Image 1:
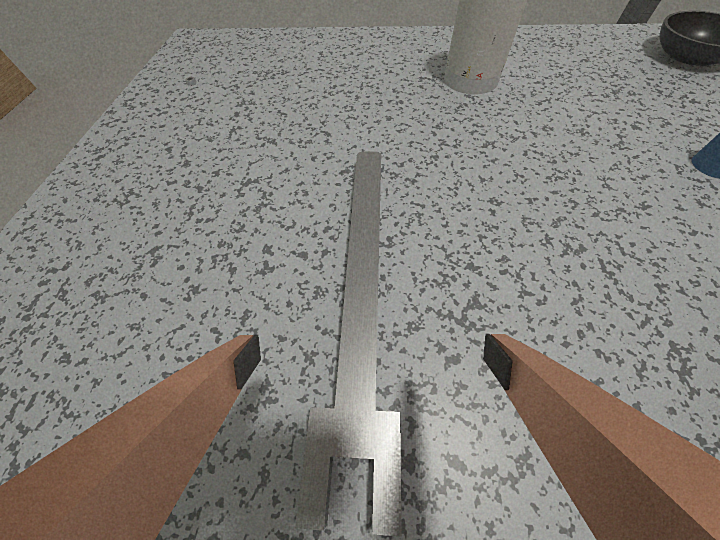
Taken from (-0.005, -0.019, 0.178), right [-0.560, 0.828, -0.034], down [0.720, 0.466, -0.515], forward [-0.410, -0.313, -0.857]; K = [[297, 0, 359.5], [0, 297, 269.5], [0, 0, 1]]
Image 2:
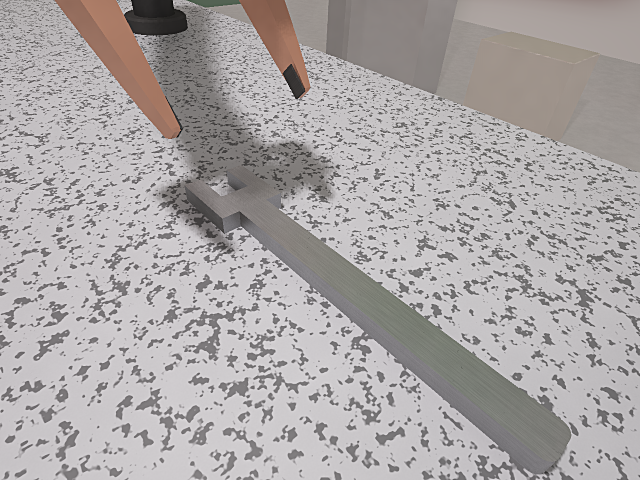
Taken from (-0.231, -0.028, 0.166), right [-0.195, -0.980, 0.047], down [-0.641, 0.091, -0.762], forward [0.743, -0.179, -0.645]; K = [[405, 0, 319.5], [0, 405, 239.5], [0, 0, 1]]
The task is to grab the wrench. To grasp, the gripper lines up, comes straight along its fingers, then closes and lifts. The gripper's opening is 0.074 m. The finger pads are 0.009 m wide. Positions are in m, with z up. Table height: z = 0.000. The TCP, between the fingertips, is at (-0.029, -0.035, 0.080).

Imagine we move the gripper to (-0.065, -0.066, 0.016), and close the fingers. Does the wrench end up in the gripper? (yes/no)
no

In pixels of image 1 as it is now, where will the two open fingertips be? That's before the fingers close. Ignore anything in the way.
(297, 300) and (421, 299)

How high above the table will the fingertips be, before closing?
0.016 m
